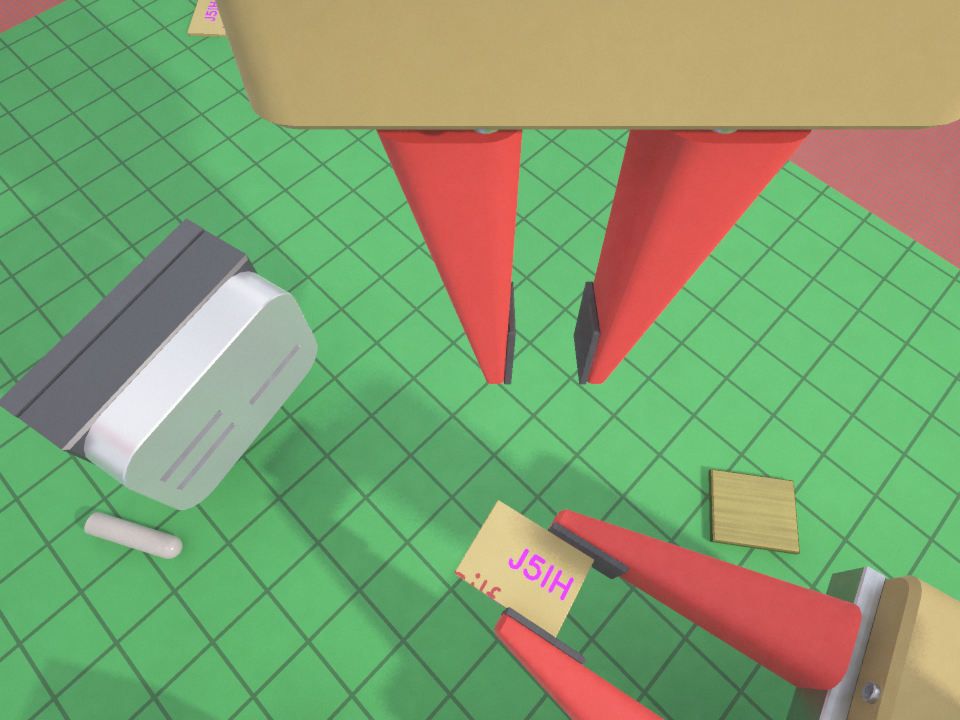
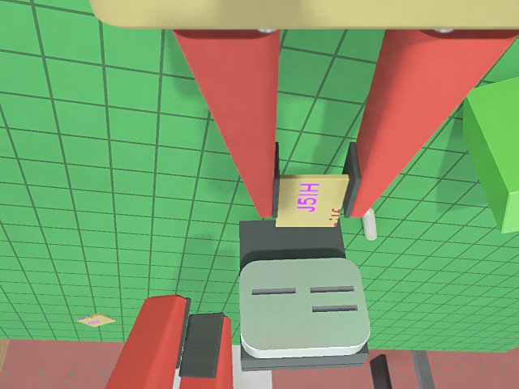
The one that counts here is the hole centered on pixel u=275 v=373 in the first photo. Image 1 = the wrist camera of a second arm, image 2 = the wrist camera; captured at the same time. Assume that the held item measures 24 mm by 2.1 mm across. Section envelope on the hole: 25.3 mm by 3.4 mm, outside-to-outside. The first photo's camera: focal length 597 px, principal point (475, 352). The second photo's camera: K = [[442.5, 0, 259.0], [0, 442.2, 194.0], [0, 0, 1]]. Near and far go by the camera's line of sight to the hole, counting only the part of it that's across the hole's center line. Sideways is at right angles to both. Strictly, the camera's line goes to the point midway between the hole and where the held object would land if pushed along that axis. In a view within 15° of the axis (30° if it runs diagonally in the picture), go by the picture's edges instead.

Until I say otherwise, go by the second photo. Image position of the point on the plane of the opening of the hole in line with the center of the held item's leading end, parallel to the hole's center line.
(292, 303)
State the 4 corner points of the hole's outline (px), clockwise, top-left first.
(251, 289), (295, 287), (296, 293), (251, 295)
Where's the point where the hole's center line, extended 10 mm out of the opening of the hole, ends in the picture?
(274, 284)
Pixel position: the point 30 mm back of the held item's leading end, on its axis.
(313, 180)
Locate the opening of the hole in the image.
(273, 291)
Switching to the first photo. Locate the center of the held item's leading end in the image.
(476, 535)
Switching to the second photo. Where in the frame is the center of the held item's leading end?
(305, 224)
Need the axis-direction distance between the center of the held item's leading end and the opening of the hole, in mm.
85.4 mm
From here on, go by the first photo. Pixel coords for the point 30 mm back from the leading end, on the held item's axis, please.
(568, 595)
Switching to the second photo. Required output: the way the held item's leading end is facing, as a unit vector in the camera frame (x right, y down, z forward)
[0.00, 0.57, 0.82]
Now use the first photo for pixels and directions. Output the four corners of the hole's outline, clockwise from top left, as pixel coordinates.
(298, 342), (300, 347), (252, 405), (248, 402)
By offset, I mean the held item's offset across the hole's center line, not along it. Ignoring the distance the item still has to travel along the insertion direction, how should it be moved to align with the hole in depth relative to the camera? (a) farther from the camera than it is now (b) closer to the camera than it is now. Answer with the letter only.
a
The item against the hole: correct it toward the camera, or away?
away
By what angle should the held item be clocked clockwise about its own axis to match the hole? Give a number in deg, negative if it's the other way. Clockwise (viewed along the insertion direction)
-2
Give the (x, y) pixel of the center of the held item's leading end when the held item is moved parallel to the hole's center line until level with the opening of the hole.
(248, 389)
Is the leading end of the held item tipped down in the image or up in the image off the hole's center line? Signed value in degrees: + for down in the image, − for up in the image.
0
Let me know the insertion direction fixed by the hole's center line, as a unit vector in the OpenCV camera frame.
[-0.85, -0.48, 0.21]
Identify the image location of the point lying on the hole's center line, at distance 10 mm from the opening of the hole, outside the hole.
(298, 388)
